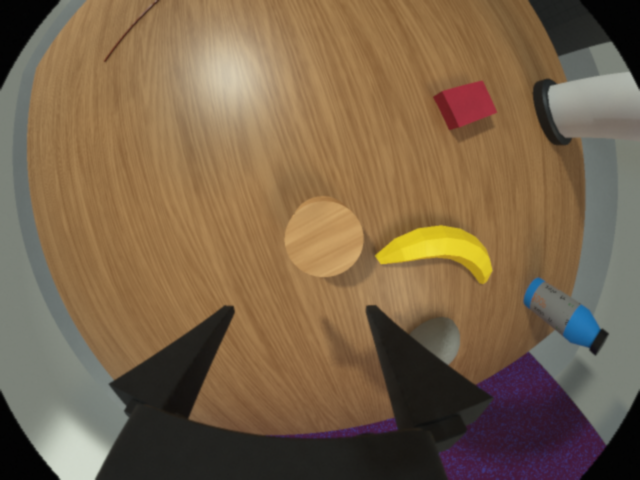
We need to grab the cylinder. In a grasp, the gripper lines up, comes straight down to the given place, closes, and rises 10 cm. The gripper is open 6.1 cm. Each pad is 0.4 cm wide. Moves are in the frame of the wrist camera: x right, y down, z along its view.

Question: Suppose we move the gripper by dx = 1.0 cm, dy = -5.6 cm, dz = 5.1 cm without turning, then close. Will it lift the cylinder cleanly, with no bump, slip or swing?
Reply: No
